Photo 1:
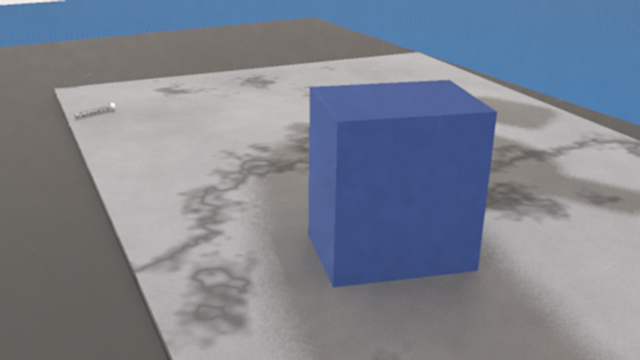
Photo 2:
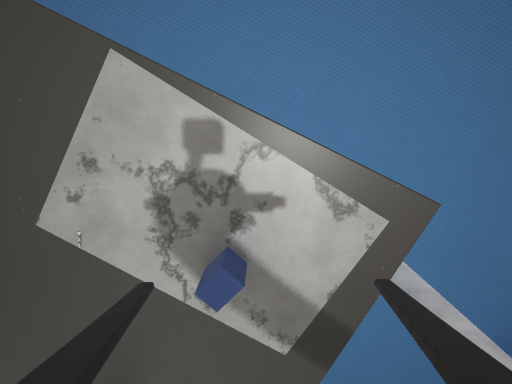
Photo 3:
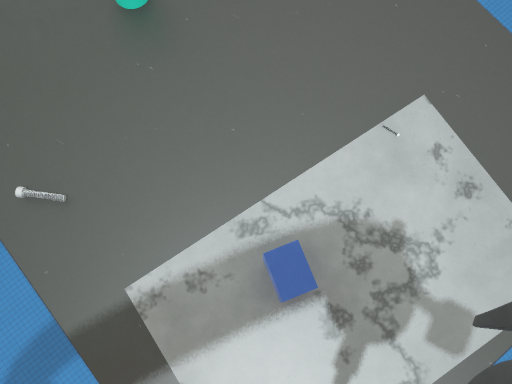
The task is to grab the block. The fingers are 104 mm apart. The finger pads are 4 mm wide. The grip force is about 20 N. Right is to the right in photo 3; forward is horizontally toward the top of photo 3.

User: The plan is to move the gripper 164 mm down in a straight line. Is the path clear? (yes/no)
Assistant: yes
